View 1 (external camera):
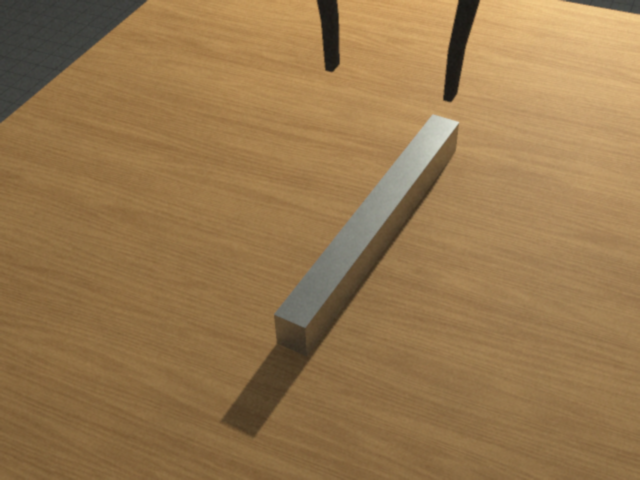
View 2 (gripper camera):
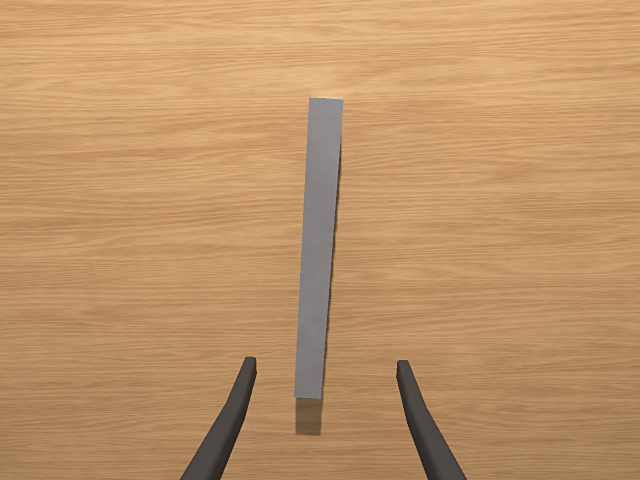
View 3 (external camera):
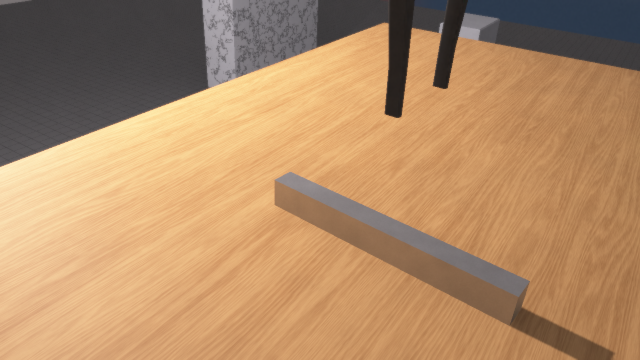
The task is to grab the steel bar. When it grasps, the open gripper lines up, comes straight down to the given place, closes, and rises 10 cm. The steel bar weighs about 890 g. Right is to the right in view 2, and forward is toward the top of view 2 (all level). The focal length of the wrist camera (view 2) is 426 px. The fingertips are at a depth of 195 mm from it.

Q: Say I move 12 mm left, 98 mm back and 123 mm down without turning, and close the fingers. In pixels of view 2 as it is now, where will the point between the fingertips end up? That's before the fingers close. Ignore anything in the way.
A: (311, 377)

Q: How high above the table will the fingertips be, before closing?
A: 4 mm

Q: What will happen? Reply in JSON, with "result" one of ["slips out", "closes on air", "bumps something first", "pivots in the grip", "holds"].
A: {"result": "pivots in the grip"}

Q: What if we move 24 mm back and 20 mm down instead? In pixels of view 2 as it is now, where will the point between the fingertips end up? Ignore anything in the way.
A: (326, 384)

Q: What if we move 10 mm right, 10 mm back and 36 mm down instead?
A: (344, 343)

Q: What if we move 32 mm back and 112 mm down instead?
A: (327, 311)
